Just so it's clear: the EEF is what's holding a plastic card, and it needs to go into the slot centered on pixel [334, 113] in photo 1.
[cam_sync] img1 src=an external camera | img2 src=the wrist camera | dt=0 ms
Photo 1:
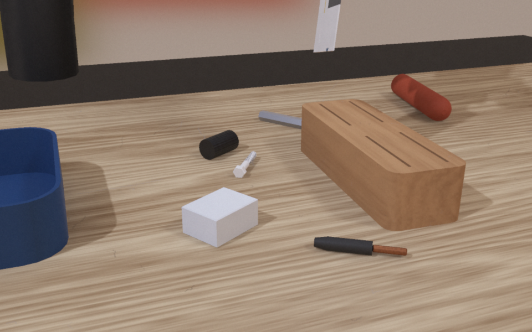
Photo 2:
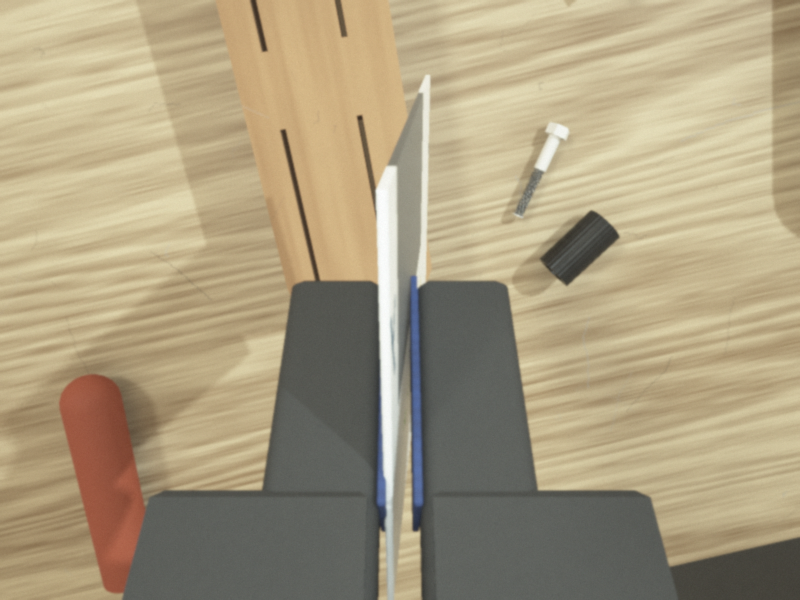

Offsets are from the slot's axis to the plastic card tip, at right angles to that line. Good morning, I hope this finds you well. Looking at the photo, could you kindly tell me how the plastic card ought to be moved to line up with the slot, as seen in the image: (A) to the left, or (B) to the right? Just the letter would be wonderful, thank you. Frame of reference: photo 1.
B

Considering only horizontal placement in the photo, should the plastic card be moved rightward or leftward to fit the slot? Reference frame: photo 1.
It should be moved rightward.

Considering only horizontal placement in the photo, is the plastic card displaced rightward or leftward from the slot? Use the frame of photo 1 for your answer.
It's displaced leftward.

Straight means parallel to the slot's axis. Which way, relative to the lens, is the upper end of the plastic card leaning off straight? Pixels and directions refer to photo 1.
Away from the lens

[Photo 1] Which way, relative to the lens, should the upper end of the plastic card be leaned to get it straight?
Toward the lens

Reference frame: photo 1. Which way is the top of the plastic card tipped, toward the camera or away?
away

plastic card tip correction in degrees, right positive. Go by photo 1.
5

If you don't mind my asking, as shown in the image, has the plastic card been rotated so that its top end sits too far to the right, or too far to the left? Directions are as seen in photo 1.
Its top end sits 5° too far to the right.

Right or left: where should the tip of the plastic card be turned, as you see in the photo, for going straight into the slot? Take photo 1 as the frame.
right

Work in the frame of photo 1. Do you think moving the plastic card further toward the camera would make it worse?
Yes
